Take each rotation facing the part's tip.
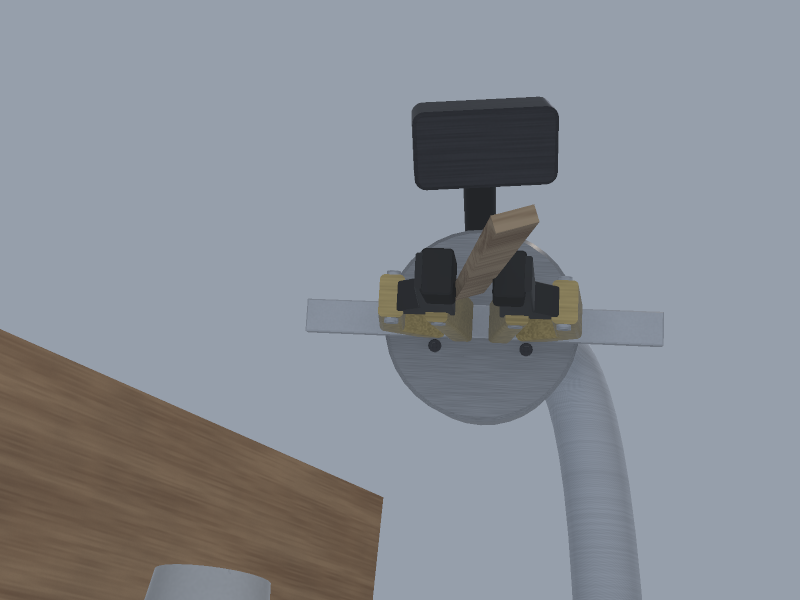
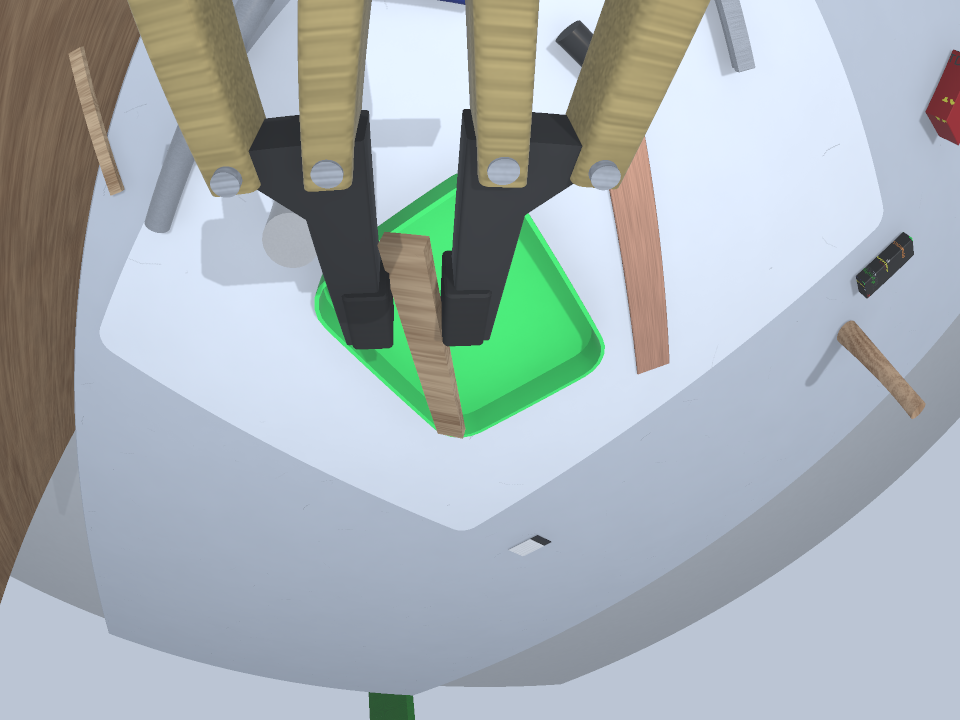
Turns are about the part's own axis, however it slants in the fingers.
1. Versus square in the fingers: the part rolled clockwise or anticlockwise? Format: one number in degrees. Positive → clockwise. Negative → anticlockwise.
-19

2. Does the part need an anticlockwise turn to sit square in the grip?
no
